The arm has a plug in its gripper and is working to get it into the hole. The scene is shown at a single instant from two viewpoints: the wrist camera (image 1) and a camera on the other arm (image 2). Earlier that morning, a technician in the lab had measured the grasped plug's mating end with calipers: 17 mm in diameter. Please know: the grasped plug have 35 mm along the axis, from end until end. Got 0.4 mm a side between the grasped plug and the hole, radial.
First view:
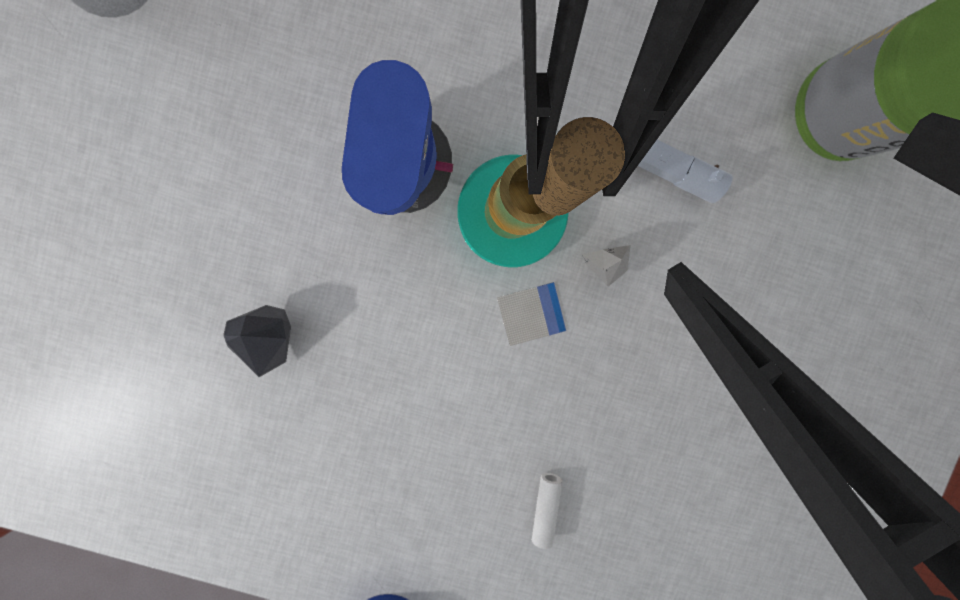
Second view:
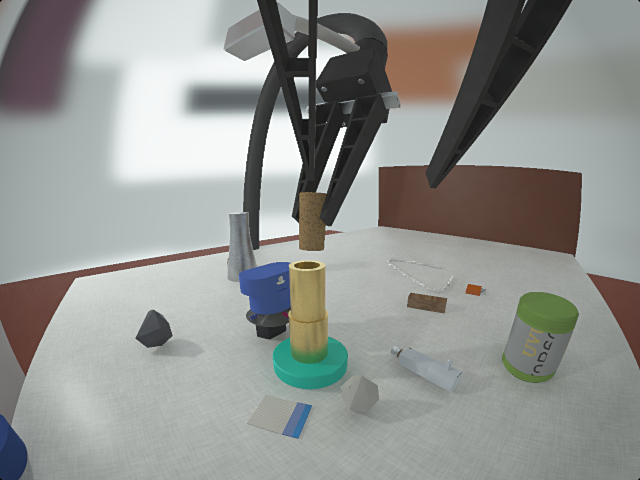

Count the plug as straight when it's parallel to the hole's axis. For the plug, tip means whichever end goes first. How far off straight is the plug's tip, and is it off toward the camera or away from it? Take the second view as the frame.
5°, toward the camera

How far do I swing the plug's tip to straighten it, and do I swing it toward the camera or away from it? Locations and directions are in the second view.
5°, away from the camera

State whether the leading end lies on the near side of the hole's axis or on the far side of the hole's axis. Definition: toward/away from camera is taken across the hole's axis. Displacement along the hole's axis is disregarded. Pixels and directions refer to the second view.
Near side

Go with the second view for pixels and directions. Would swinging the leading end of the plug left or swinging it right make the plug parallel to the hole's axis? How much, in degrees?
Right, 3 degrees

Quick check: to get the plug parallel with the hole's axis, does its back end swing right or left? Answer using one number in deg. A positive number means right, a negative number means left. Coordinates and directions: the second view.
-3
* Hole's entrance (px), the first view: (534, 188)
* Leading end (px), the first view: (556, 191)
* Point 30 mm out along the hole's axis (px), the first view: (551, 171)
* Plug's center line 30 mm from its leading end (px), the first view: (581, 161)
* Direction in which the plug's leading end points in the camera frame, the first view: [-0.02, 0.01, 1.00]
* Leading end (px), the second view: (311, 249)
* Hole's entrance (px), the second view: (307, 265)
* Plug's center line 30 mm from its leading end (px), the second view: (313, 202)
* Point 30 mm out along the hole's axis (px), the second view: (306, 220)
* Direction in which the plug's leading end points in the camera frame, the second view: [-0.04, 0.99, 0.10]
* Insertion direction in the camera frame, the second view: [0.01, 0.98, 0.19]
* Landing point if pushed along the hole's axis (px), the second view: (311, 267)
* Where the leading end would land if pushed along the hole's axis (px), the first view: (549, 196)
